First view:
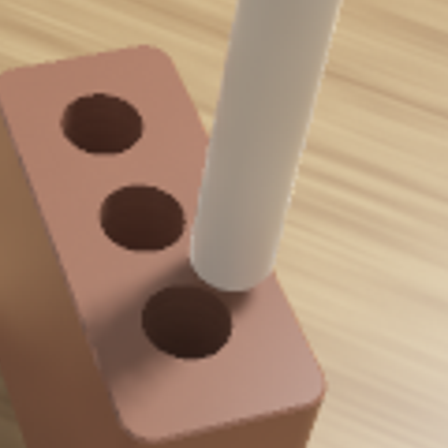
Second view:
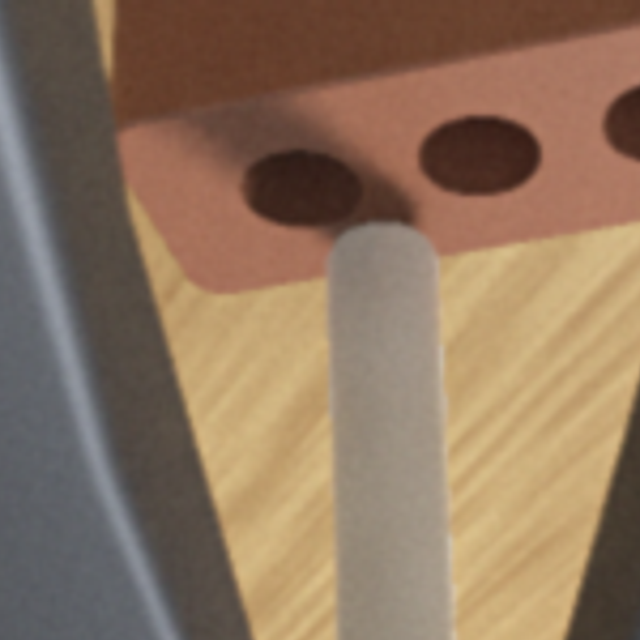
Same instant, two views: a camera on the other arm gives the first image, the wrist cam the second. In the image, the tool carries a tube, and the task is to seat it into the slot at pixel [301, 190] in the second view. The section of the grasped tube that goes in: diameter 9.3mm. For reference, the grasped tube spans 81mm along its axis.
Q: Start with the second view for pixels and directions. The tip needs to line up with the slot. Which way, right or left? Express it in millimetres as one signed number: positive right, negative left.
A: -6.6
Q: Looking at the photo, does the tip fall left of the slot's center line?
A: no
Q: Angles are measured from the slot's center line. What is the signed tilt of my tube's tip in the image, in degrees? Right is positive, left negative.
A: -2°
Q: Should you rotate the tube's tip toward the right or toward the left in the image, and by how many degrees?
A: Toward the right, 2°
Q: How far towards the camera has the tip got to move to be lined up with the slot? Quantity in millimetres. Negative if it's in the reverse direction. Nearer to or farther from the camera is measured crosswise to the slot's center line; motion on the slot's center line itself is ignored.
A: +4.6
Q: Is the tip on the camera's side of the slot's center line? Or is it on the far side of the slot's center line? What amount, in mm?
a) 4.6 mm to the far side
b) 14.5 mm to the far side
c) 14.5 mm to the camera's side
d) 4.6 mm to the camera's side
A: a
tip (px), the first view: [230, 261]
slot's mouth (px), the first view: [186, 321]
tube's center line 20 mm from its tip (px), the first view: [258, 134]
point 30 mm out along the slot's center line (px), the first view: [226, 136]
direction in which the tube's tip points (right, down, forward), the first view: [-0.03, 0.65, 0.76]
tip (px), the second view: [381, 255]
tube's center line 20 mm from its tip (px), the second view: [389, 471]
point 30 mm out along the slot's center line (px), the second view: [295, 523]
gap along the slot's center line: 2.6 mm
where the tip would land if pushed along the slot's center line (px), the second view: [381, 228]
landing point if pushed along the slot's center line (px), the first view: [226, 275]
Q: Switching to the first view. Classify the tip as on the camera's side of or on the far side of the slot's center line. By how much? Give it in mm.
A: 7.4 mm to the far side
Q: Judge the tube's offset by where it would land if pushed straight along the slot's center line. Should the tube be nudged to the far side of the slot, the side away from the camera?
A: No
